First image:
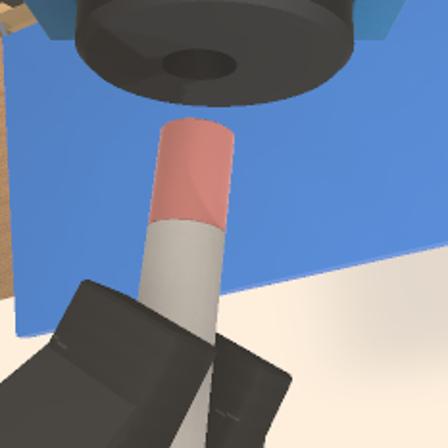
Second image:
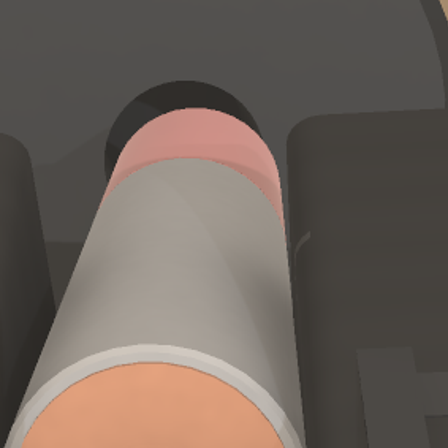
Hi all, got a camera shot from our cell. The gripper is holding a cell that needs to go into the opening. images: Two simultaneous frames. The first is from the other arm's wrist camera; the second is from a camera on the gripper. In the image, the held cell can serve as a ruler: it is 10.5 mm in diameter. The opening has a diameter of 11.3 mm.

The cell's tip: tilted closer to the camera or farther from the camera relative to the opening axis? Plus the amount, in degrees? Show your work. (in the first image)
Tip at [198, 132]
20 mm back along its center line: [182, 269]
If it were straight, that would be at [195, 272]
The difference has a component of 2.0 px closer to the camera
At about 1.26 px/mm, that's 2.0 / 1.26 = 1.6 mm
Its tail end leans asin(1.6 / 20) = 5° that way, so its tip points farther from the camera
=> farther, 5 degrees

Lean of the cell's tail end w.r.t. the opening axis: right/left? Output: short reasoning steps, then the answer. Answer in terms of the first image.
Tip at [198, 132]
20 mm back along its center line: [182, 269]
If it were straight, that would be at [195, 272]
The difference has a component of 13.2 px left
At about 7.54 px/mm, that's 13.2 / 7.54 = 1.8 mm
Its tail end leans asin(1.8 / 20) = 5° that way, so its tip points right
=> left
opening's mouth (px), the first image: [199, 65]
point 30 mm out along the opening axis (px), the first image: [195, 269]
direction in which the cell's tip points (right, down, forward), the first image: [0.08, -0.91, 0.41]
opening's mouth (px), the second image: [184, 160]
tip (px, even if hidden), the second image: [196, 189]
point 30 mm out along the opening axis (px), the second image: [228, 268]
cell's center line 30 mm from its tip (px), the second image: [173, 354]
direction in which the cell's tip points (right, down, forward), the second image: [0.04, -0.17, 0.98]
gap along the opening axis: 10.4 mm
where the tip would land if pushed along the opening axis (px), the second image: [184, 159]
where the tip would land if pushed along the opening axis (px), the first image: [199, 65]

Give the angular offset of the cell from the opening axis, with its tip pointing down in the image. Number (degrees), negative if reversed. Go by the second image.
-2

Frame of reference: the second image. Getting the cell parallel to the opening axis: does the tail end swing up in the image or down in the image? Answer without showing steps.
up
